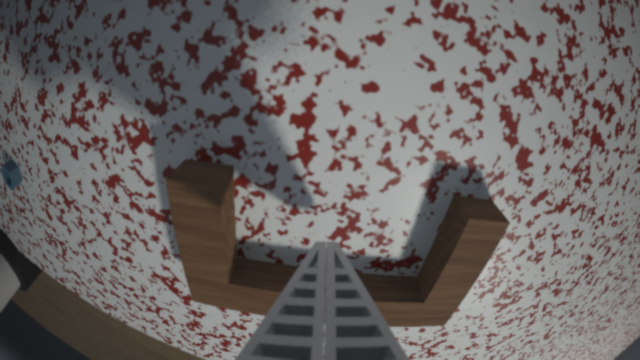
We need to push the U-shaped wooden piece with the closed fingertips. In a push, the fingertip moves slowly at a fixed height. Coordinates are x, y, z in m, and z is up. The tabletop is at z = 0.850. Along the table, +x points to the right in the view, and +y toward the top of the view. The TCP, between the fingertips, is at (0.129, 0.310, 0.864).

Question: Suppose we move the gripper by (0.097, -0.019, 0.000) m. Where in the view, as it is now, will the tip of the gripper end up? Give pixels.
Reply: (505, 265)

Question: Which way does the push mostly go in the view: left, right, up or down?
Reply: right

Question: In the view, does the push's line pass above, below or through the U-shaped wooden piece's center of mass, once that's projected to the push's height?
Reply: Above it

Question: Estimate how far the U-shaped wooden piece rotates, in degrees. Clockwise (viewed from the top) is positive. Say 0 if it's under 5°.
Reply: 9
